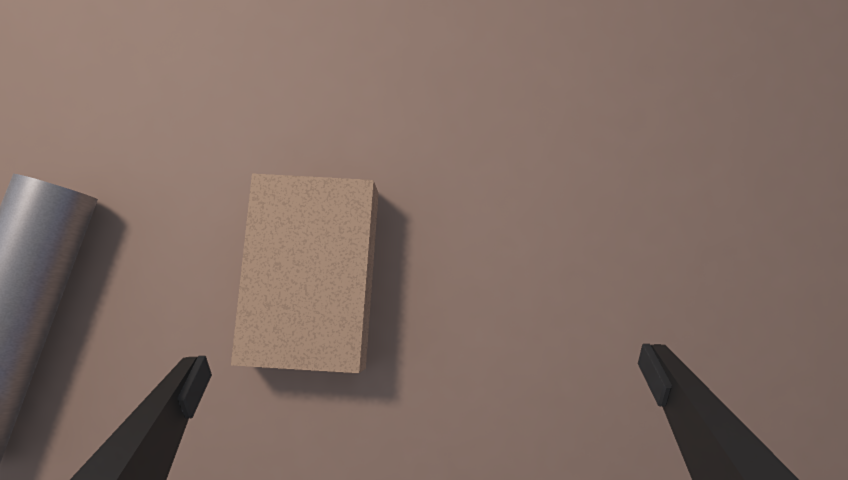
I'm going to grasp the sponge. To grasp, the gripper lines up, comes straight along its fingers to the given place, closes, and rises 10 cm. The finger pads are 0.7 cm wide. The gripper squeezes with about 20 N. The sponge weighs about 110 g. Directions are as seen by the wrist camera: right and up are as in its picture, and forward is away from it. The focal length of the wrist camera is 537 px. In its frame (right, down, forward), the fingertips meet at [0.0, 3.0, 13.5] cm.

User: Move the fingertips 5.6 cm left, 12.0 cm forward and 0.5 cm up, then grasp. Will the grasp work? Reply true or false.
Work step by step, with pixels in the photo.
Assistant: Open fingertips: [192, 295] and [419, 289]
Their height above the table: 2.5 cm
Way in: clear.
The fingers overlap it by 0.4 cm from their tips.
Width at the pads: 5.9 cm
Once gripped, the pads press on it about 5° from head-on.
Weight: about 110 g
Center of mass: [309, 272]
The pads can hold that.
Answer: true
